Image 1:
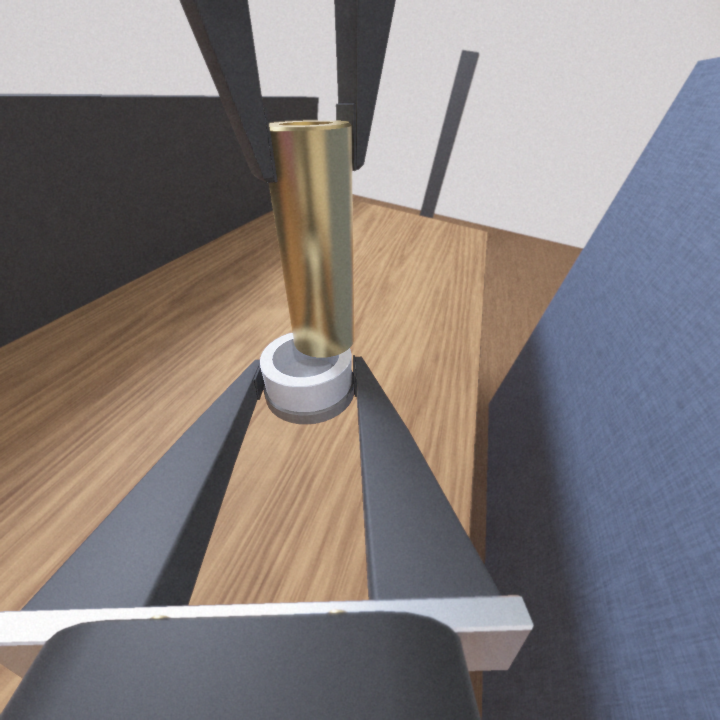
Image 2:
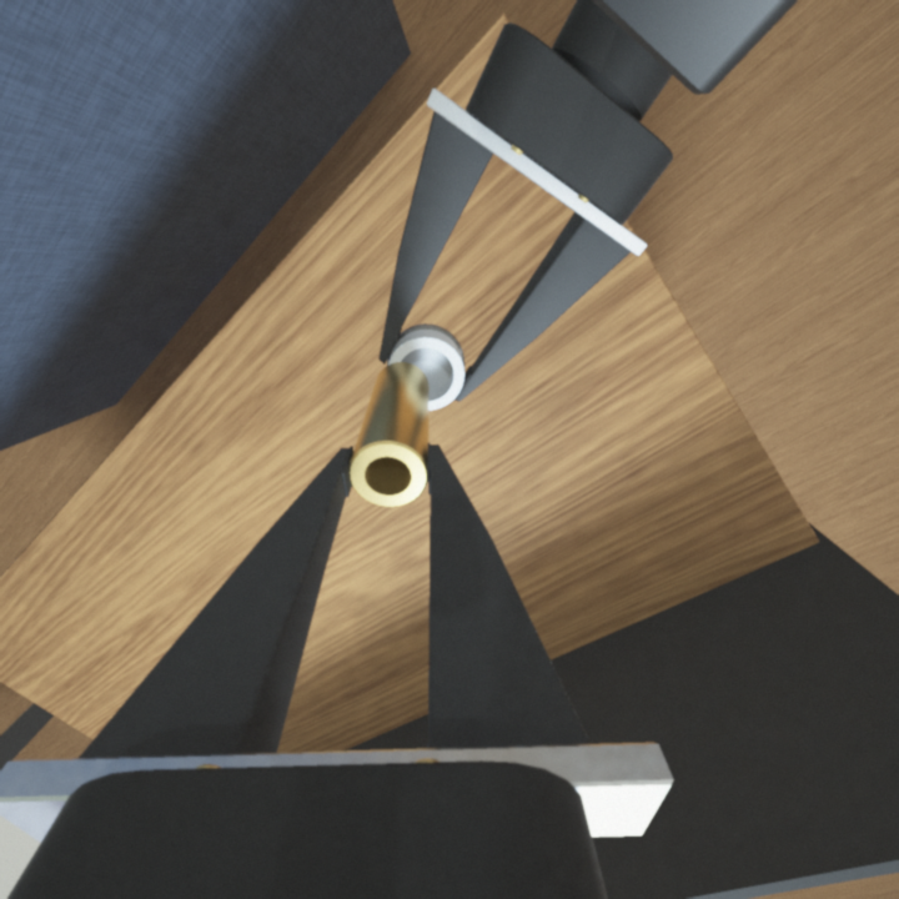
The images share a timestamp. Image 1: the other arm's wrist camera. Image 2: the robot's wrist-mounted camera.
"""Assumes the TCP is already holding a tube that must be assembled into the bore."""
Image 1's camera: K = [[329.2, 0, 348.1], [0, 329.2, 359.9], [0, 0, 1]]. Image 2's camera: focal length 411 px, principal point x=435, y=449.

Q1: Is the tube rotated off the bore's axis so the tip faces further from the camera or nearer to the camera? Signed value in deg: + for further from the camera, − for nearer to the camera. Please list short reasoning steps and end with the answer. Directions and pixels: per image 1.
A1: Tip at x=324, y=338
50 mm back along its center line: x=316, y=241
If it were straight, that would be at x=316, y=241
The difference has a component of 0.0 px further from the camera
At about 0.84 px/mm, that's 0.0 / 0.84 = 0.0 mm
Its back end leans asin(0.0 / 50) = 0° that way
Answer: 0
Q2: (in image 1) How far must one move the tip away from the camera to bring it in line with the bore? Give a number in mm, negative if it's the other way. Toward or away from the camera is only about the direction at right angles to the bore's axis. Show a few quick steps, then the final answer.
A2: Image 1: tip at x=324, y=338, bore at x=305, y=355
Image 2: tip at x=402, y=387, bore at x=425, y=375
Let g be the gap along the axis, d the offset away from image 1's camera, and s the offset to the right in image 1
s ≈ 9.9 mm
In image 1 it looks 7.2 mm out along the axis: 0.79 g + 0.61 d - 0.02 s = 7.2
In image 2 it looks 7.5 mm out along the axis: 0.35 g + 0.88 d - 0.32 s = 7.5
Solving: g = 0.0 mm, d = 12.1 mm
Answer: -12.1
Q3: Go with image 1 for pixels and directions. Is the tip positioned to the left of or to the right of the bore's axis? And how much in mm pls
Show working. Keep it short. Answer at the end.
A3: Tip at x=324, y=338, bore at x=305, y=355
Gap along the axis ≈ 0.2 mm
Pushed straight in, it lands at x=324, y=338
Its miss has a component of 19.9 px to the right
Scale that way ≈ 2.01 px/mm
Offset = 19.9 / 2.01 = 9.9 mm
Answer: right, 9.9 mm
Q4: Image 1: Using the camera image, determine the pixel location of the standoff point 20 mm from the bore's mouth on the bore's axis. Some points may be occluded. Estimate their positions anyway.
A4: x=301, y=319
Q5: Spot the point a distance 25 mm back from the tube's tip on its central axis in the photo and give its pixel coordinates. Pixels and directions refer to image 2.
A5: x=399, y=406
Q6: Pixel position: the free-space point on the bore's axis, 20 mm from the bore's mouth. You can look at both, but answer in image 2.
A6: x=425, y=389
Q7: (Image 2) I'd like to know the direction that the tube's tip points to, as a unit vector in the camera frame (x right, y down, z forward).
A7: [-0.01, -0.51, 0.86]
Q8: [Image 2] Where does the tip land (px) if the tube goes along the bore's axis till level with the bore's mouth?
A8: x=402, y=387
